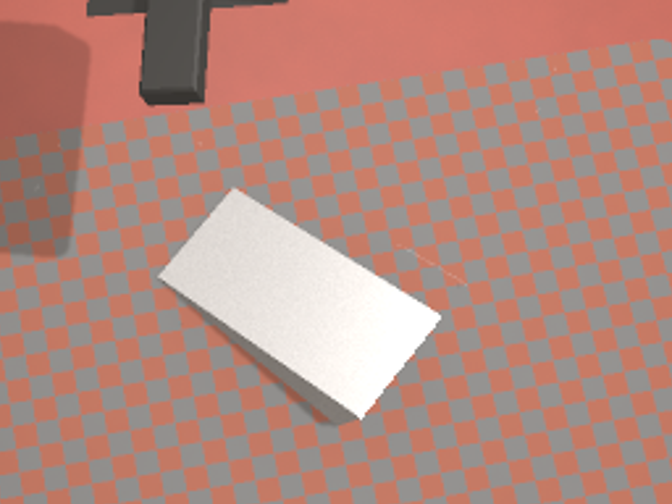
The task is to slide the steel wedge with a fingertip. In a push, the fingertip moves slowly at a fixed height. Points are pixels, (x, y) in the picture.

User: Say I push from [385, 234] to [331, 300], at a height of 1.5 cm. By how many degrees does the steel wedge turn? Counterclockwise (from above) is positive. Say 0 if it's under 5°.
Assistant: 0
